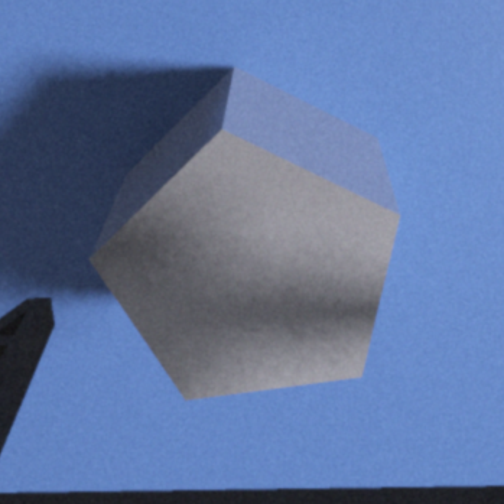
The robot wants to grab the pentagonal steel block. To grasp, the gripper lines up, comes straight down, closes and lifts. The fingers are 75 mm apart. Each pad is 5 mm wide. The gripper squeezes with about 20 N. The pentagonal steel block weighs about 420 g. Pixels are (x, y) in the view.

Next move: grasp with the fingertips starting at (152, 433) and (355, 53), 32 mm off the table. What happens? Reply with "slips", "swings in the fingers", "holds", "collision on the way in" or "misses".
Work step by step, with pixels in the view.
Way in: clear.
The fingers overlap it by 3 mm from their tips.
Width at the pads: 45 mm
Once gripped, the pads press on it head-on.
Weight: about 420 g
Center of mass: (255, 233), 3 mm horizontally from the middle of where it's gripped
The pads can hold that.
Answer: holds
